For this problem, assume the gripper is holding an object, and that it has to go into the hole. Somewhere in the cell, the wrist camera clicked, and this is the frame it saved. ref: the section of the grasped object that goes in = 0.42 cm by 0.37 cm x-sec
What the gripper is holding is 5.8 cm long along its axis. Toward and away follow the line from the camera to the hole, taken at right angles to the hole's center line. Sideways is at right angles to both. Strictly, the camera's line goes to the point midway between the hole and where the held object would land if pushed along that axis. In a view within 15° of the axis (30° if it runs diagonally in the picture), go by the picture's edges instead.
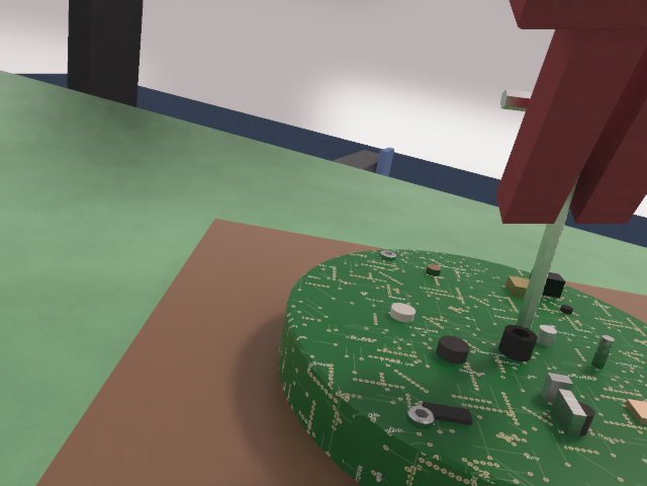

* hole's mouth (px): [521, 332]
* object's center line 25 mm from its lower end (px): [551, 237]
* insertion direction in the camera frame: [-0.18, 0.92, 0.35]
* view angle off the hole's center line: 66.2°
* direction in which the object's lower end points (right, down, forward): [-0.12, 0.90, 0.42]
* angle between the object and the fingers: 29.6°
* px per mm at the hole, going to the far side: 1.5
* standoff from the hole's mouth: 2 mm
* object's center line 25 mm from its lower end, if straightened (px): [554, 235]
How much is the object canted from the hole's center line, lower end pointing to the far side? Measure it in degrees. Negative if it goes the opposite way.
+5.3
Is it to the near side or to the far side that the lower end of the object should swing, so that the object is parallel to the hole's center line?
near side
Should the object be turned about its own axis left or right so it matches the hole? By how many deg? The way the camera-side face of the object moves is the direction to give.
Unclear from this view: somewhere between 21.0° left and 7.0° right. I'd look again from closer, or from another side.
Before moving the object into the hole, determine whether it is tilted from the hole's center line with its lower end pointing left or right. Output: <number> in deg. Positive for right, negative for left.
+1.2
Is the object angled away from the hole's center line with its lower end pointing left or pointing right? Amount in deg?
right, 1.2°
